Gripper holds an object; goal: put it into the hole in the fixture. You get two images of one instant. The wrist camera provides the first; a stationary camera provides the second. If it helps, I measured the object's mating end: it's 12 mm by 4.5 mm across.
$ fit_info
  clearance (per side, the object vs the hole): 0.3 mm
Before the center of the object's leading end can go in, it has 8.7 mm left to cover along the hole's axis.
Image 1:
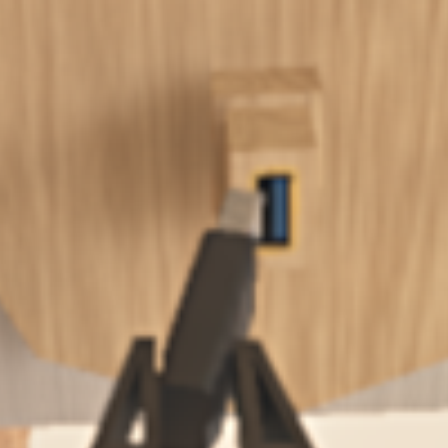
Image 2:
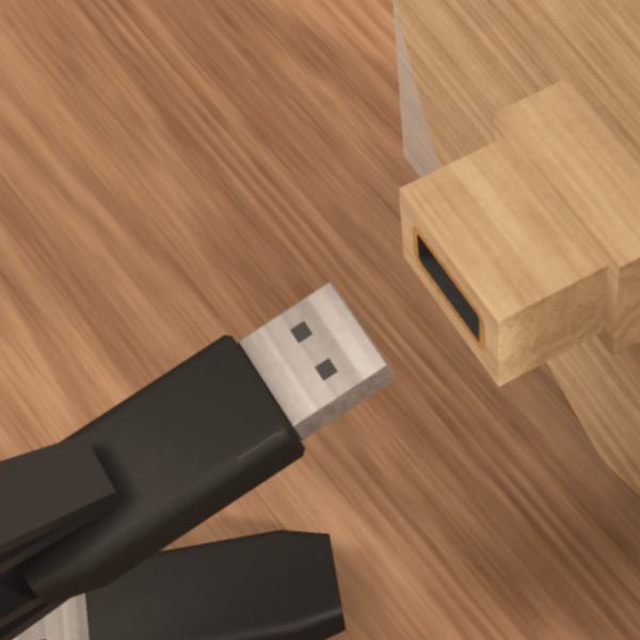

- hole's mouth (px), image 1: [274, 211]
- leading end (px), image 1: [243, 226]
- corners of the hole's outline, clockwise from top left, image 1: [256, 173], [292, 172], [291, 247], [256, 249]
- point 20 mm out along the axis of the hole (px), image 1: [285, 290]
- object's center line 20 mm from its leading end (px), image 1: [217, 310]
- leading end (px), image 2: [363, 329]
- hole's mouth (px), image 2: [448, 287]
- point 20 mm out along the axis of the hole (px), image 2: [279, 373]
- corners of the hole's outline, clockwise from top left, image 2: [417, 232], [479, 316], [480, 343], [419, 260]
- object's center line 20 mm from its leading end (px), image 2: [204, 433]
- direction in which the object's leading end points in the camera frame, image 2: [0.83, -0.54, 0.10]
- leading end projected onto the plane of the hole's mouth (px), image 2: [434, 293]
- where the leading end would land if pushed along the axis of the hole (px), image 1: [239, 194]
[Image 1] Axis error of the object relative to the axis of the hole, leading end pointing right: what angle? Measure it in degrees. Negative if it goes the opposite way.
+12.3
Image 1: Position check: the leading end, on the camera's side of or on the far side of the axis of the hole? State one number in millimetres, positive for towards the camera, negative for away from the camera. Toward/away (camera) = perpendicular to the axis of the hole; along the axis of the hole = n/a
+3.6
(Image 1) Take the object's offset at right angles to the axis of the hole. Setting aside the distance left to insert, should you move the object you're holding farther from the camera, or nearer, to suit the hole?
Farther
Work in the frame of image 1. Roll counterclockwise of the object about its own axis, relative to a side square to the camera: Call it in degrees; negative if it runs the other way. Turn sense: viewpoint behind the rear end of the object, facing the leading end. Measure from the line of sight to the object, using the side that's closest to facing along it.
+11.2
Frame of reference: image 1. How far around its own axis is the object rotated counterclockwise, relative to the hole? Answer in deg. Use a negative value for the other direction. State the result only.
-3.5
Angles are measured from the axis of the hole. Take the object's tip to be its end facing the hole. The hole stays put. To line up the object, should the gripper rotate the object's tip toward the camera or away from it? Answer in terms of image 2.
Rotate the tip 10.5° away from the camera.
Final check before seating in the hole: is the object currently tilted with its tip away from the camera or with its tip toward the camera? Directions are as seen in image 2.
It is tilted with its tip 10.5° toward the camera.
